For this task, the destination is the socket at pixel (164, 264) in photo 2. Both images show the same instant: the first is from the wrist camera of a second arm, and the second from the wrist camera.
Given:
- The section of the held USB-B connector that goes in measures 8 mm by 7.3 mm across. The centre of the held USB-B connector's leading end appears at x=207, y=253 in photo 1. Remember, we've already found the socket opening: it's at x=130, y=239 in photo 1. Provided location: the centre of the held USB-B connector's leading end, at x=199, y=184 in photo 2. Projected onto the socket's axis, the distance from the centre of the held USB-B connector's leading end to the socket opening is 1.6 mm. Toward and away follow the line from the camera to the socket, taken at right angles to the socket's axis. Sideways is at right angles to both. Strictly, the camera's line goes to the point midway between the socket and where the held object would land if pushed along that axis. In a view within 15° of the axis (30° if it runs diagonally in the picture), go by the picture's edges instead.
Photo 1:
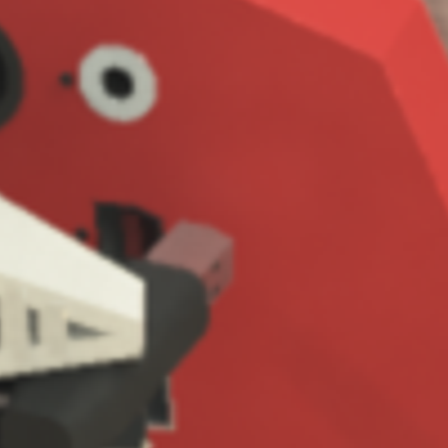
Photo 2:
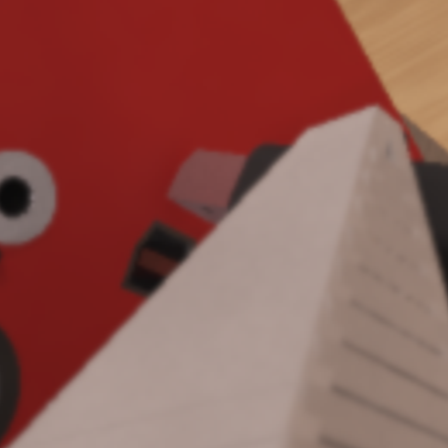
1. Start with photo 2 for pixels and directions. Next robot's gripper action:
Tilt the held USB-B connector's tail end 6° toward the top of the picture, pivoting on its leading end. Turn it 2° counterclockwise, as seen from its tail end. Move the held USB-B connector 10.5 mm toward the bottom of the picture and 3.6 mm to the near side. Then push it straight in.
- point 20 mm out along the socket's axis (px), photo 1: x=74, y=314
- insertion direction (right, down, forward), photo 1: [0.34, -0.44, 0.83]
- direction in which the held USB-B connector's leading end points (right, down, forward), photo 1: [0.43, -0.43, 0.80]
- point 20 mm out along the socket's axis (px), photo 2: x=279, y=274
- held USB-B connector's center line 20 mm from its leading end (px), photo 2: x=310, y=202
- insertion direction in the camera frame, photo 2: [-0.84, -0.02, 0.54]
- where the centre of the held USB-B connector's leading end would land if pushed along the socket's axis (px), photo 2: x=191, y=184
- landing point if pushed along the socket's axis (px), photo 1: x=211, y=247

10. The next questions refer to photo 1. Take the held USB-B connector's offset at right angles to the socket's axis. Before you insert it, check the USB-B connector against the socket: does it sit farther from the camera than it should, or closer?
Closer

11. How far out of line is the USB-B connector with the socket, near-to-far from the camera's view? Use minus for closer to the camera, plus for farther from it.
-6.3 mm
